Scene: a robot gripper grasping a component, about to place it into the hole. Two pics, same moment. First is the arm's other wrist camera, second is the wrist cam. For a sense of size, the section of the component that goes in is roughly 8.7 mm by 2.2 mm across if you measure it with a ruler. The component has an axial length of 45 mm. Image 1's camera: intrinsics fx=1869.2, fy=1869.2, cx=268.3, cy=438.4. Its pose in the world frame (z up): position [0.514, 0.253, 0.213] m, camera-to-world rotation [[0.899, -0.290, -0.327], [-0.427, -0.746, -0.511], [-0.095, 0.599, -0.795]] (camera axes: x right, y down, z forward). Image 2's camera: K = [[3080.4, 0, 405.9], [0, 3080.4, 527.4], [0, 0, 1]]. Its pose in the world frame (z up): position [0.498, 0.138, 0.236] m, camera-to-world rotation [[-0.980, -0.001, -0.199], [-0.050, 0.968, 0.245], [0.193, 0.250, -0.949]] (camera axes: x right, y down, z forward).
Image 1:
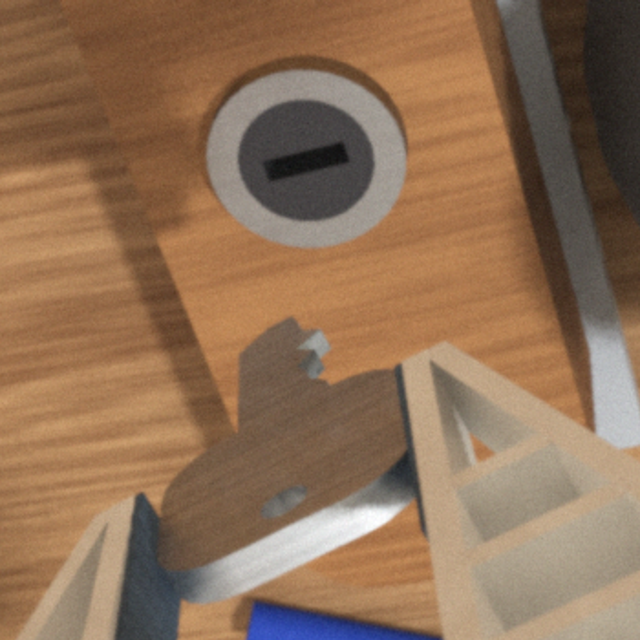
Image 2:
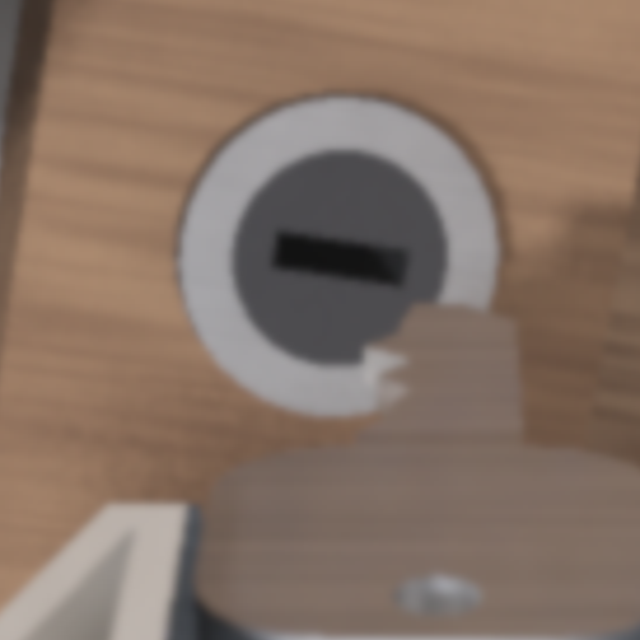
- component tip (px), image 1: (284, 331)
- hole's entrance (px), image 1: (305, 161)
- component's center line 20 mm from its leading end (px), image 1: (288, 412)
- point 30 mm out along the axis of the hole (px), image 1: (280, 314)
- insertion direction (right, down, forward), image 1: [0.10, -0.60, 0.79]
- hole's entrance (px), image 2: (340, 259)
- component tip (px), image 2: (438, 320)
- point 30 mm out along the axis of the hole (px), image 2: (430, 346)
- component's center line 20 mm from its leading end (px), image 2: (437, 454)
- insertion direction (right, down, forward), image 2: [-0.19, -0.25, 0.95]
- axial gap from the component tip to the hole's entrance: 31 mm
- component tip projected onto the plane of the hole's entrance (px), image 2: (345, 235)
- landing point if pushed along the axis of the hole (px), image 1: (310, 174)

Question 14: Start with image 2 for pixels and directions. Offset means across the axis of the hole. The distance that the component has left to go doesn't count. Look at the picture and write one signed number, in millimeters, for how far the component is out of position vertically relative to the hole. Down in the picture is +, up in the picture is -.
-2 mm

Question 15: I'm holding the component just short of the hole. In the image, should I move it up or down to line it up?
down

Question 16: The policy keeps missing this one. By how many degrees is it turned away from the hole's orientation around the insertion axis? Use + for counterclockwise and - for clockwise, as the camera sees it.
11°

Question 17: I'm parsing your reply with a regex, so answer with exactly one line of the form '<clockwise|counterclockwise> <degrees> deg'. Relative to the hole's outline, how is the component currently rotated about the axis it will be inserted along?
counterclockwise 11 deg

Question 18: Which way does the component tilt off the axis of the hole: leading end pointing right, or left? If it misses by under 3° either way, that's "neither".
right

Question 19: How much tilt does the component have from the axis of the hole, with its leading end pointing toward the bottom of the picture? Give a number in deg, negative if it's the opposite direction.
-9

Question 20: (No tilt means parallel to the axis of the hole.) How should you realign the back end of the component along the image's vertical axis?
Tilt it up
